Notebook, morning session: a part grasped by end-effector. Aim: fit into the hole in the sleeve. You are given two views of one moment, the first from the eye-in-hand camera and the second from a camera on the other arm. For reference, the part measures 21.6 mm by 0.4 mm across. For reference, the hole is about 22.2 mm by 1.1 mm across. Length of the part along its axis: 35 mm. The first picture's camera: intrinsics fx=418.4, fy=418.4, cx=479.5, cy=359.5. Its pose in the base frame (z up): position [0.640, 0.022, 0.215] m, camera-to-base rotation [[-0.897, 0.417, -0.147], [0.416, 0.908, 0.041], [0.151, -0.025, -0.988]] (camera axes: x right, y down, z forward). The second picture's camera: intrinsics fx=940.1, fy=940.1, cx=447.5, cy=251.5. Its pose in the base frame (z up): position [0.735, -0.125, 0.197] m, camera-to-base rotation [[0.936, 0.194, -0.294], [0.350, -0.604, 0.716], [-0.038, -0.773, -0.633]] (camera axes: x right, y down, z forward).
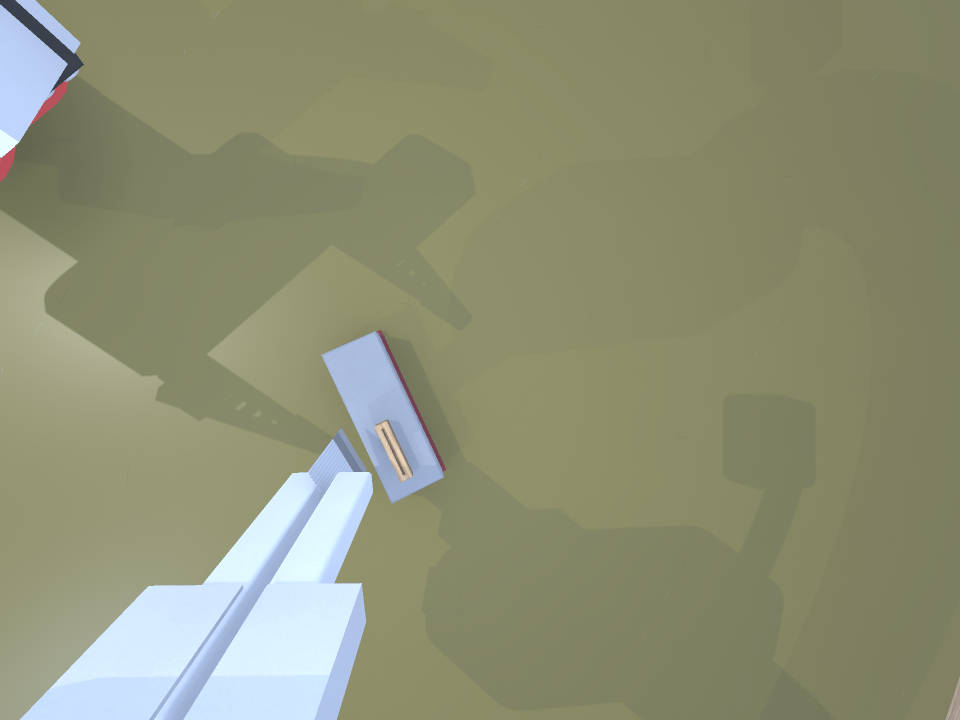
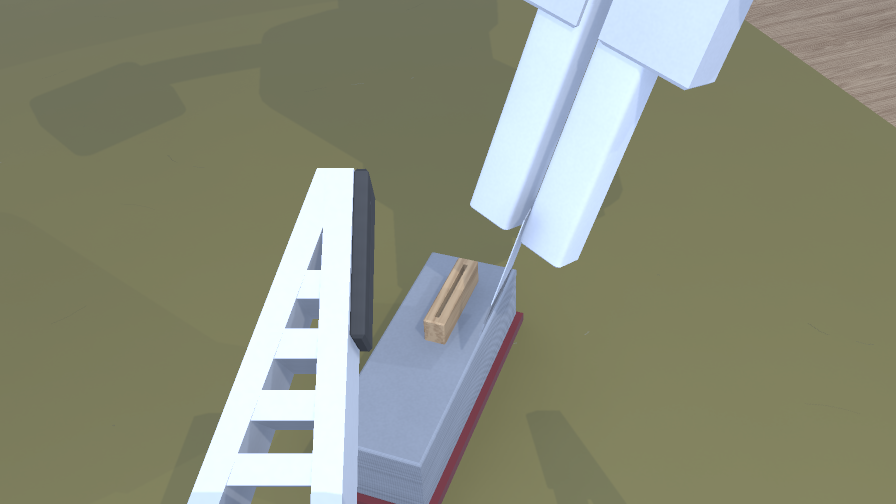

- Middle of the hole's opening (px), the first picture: (393, 451)
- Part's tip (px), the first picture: (353, 449)
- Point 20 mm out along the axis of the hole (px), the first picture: (390, 461)
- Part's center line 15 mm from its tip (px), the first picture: (342, 467)
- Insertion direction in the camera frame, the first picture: [-0.15, 0.02, 0.99]
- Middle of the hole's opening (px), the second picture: (451, 289)
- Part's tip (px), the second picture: (490, 314)
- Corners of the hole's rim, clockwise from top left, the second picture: (463, 263), (467, 264), (438, 316), (434, 315)
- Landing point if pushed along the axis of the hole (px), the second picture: (490, 321)
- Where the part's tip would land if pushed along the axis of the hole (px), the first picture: (354, 448)

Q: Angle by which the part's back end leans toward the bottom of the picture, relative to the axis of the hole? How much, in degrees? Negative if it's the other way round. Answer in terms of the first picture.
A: 17

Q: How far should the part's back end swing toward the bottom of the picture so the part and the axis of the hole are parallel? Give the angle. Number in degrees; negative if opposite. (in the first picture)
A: -17

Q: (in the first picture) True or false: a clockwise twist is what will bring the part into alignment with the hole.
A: True

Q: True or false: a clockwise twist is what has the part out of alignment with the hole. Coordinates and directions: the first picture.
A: False

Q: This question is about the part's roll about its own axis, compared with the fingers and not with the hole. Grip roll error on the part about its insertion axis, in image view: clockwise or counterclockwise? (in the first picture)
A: counterclockwise

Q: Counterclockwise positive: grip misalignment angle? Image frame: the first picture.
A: +24°

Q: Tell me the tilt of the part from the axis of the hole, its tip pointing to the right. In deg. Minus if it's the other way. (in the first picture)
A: 8

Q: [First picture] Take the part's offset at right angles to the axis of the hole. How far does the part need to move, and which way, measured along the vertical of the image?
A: 2.1 mm toward the bottom

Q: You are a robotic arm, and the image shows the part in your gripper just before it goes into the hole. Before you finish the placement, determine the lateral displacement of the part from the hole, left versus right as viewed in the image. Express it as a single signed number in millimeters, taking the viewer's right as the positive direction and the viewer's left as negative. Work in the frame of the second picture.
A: +10.0 mm

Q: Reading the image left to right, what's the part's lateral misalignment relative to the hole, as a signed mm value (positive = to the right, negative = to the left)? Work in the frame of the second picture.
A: +10.0 mm
